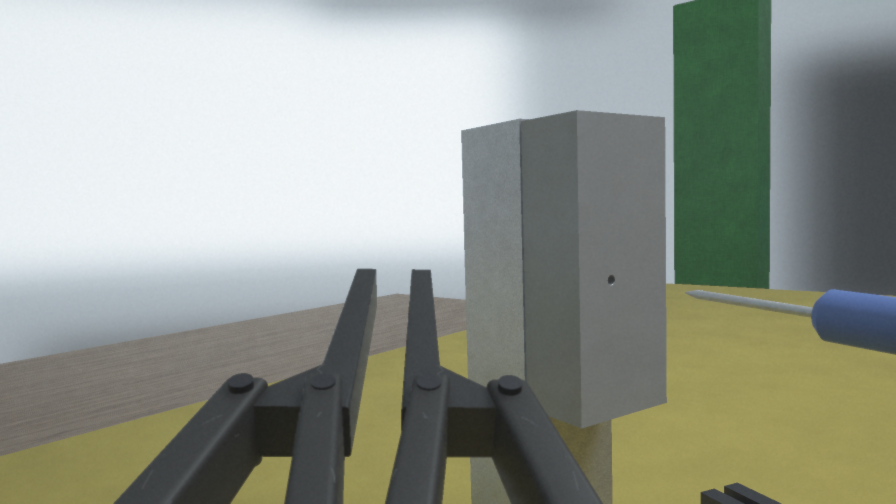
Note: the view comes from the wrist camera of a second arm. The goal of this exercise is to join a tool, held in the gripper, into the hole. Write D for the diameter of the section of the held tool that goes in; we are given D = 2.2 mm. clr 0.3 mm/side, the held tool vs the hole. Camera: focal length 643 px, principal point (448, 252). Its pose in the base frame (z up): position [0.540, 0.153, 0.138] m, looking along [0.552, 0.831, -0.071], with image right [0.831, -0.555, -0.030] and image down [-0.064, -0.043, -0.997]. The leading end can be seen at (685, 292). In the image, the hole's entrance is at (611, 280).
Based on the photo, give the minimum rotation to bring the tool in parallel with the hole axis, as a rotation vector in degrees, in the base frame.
[-2, 0, 0]
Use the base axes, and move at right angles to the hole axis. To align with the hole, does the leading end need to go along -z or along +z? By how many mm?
+z, 0.1 mm
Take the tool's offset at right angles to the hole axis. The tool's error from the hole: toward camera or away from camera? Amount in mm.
Toward camera, 6.5 mm.
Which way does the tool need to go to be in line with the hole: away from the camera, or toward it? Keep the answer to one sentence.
It needs to go away from the camera.
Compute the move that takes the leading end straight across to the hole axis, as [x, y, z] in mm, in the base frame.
[6.6, 0.0, 0.1]
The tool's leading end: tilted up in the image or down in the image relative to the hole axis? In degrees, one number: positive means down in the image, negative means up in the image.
-2
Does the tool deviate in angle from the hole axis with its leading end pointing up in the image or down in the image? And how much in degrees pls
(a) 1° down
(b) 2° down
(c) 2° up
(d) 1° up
c
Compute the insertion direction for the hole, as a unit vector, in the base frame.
[0.00, 1.00, 0.00]
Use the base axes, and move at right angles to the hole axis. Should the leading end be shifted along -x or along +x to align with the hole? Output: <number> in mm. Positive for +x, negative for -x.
6.6
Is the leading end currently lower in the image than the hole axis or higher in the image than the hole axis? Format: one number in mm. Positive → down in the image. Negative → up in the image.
1.2
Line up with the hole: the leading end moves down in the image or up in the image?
Up
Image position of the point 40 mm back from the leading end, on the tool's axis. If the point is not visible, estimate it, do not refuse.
(858, 320)
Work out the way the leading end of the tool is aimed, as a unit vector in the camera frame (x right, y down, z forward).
[-0.55, -0.08, 0.83]
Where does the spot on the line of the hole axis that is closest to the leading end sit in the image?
(701, 289)
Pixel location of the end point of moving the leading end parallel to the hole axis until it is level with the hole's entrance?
(595, 282)
